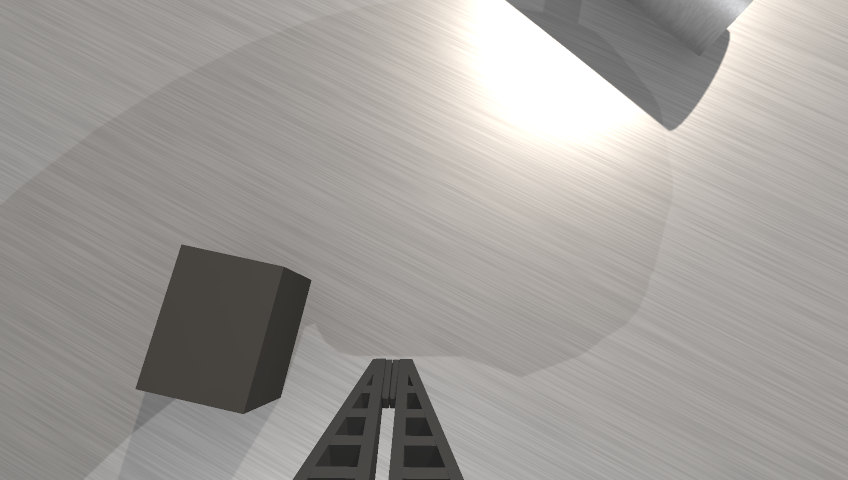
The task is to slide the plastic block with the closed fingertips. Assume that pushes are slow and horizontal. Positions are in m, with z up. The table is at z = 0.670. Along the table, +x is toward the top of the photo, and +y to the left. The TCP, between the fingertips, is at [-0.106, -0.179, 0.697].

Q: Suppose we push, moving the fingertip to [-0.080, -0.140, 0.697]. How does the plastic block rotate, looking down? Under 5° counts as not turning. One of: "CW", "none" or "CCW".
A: CCW

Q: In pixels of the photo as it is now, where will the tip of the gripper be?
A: [274, 283]

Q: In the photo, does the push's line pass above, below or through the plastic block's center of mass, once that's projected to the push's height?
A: Above it
